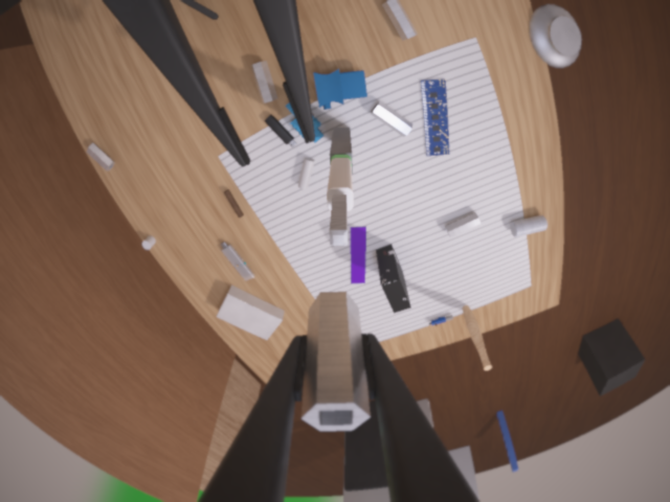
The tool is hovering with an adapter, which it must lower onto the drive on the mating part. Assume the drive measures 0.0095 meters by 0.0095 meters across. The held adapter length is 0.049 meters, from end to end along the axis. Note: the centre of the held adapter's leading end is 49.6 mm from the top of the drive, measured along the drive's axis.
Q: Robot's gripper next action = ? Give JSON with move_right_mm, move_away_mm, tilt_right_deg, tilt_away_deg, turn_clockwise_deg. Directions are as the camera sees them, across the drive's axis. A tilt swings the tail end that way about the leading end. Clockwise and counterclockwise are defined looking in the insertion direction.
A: {"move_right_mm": 0.9, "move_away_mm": -1.1, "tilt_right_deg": -2, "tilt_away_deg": 2, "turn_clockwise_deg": -1}
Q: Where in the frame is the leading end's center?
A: (333, 307)
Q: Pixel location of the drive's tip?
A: (338, 239)
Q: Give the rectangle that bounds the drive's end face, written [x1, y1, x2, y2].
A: [330, 233, 346, 246]
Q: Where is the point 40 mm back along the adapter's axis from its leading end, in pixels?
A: (335, 393)
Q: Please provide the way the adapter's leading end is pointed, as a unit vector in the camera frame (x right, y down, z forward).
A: [-0.01, -0.52, 0.85]
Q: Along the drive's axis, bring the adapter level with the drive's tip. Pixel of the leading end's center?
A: (336, 241)
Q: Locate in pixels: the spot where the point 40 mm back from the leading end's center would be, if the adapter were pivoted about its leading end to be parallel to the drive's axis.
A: (329, 396)
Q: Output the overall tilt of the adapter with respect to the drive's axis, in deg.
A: 3°
